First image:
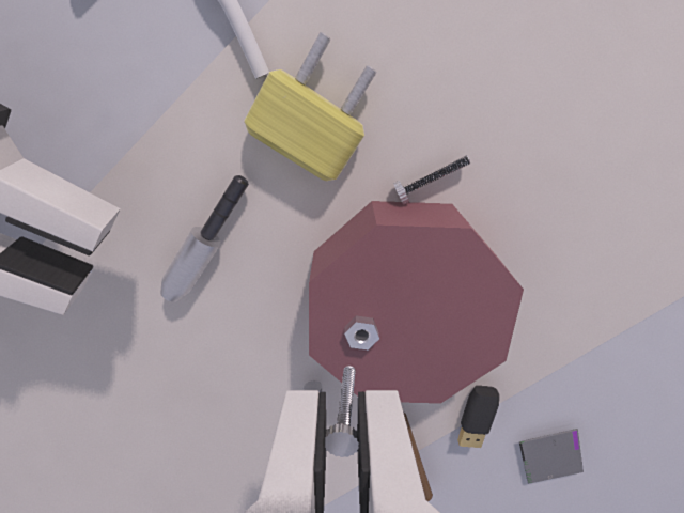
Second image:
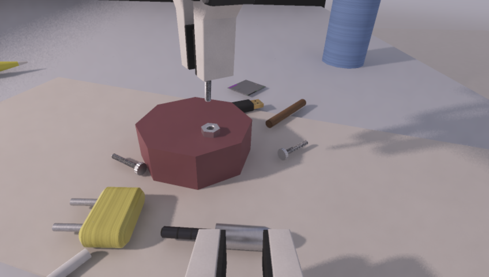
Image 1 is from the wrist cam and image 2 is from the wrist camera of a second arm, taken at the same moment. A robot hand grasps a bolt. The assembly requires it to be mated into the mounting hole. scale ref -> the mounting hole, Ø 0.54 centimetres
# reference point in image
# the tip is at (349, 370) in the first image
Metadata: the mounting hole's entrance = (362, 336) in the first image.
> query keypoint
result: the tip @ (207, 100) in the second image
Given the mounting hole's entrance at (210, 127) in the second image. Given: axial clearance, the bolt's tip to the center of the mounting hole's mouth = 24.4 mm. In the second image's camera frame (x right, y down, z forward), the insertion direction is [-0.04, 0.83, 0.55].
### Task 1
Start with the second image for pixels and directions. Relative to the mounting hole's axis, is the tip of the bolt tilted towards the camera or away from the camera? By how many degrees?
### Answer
Away, 4°
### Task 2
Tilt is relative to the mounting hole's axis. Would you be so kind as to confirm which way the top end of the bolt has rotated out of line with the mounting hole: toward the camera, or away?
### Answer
Toward
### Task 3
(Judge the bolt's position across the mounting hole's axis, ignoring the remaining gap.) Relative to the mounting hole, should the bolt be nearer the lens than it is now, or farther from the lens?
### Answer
Farther
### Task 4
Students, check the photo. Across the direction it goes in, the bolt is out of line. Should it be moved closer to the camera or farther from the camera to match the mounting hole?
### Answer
Farther
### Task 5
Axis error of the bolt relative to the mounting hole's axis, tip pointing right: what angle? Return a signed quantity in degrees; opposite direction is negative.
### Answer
-3
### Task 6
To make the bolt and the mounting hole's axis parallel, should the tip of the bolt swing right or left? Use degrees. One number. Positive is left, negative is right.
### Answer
-3
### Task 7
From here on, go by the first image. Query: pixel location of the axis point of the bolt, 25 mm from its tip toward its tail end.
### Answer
(342, 430)
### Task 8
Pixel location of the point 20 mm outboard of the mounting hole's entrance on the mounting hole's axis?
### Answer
(364, 370)
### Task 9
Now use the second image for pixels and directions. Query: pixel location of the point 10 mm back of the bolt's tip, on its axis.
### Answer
(208, 86)
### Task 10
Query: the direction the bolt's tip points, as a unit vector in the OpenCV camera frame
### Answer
[-0.09, 0.79, 0.61]
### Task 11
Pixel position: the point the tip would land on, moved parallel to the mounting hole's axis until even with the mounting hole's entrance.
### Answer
(209, 132)
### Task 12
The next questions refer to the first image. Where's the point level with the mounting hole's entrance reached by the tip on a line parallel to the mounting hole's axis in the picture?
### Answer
(348, 328)
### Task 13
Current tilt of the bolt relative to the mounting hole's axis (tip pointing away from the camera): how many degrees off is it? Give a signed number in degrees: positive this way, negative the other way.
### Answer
0
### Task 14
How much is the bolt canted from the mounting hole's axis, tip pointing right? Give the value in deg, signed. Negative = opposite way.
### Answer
5
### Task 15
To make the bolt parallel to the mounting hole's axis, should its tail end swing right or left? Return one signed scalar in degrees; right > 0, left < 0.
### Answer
5
